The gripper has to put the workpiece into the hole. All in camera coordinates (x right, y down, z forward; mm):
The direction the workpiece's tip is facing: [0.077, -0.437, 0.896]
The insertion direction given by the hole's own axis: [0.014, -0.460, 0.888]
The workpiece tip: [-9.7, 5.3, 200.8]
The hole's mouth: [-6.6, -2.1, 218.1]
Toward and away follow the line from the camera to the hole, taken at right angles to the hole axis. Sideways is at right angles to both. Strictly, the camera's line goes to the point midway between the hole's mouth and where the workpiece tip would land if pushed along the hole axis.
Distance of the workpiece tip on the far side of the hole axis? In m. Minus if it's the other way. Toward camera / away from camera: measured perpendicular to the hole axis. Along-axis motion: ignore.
-0.0010
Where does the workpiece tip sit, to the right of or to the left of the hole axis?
left
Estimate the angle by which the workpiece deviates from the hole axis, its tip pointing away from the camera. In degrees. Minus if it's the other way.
1
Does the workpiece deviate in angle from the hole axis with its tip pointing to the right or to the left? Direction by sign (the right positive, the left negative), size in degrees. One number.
4
